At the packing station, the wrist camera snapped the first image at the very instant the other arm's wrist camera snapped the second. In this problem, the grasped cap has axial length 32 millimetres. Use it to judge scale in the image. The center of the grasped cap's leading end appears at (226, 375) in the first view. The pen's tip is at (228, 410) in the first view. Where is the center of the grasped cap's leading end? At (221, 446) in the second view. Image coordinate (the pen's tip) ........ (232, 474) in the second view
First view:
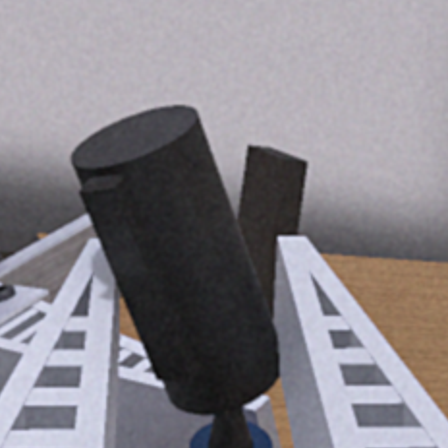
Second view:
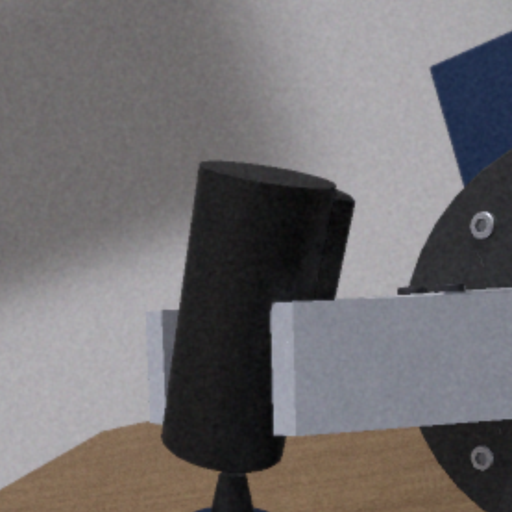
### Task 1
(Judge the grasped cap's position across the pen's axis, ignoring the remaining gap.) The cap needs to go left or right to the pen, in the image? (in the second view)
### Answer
Right

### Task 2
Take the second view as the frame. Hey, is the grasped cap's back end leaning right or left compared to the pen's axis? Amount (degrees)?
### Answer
Right, 9 deg

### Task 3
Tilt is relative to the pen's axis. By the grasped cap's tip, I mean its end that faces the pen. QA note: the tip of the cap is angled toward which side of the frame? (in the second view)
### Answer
Left

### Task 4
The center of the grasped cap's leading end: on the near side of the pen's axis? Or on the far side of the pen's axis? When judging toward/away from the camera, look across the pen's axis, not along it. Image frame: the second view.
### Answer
Near side

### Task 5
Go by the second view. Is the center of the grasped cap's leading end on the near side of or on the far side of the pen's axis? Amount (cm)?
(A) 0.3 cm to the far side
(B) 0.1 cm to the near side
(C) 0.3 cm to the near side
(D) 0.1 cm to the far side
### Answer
B

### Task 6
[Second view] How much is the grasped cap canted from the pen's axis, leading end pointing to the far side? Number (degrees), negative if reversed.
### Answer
13

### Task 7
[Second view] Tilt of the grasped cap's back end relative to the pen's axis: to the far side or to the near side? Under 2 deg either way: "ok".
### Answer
Near side
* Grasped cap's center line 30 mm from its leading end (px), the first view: (141, 154)
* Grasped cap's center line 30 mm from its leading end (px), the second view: (263, 196)
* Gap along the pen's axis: 0.4 cm
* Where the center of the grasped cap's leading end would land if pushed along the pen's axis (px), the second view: (221, 476)
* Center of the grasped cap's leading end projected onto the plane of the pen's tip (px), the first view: (227, 401)
